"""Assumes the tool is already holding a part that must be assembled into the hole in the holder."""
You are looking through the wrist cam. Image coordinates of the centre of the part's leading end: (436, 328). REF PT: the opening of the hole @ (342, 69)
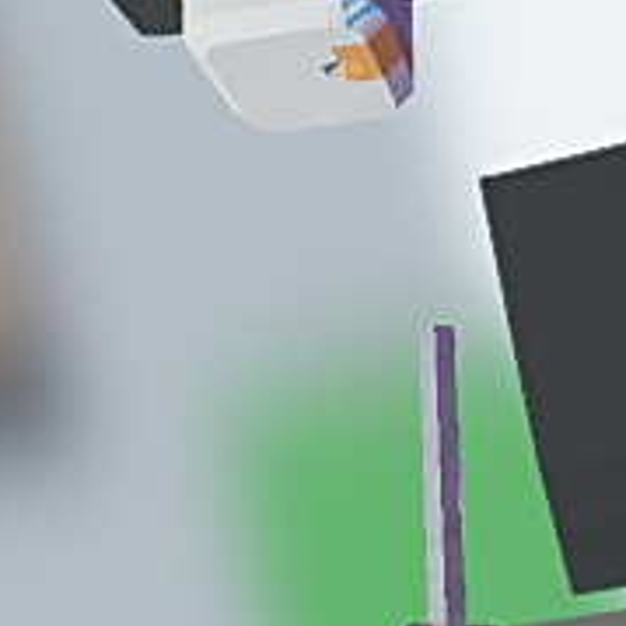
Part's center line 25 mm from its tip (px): (447, 585)
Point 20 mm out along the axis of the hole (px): (345, 250)
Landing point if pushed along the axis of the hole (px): (428, 62)
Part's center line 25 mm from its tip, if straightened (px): (444, 584)

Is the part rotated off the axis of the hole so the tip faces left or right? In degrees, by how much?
Left, 1°

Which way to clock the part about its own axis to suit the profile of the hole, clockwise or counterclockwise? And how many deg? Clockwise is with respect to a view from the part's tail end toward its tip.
Can't tell exactly from this view: probably between 15° clockwise and 26° counterclockwise. I'd look again from closer, or from another side.

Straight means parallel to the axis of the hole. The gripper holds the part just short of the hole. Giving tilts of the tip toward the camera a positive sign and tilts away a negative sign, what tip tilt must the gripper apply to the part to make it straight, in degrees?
-4°

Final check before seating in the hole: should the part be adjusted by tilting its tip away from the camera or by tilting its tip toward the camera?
It should be adjusted by tilting its tip 4° away from the camera.

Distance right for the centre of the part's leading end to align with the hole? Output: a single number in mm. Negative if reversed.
-8.7

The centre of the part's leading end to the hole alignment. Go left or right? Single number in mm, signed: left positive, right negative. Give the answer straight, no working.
8.7
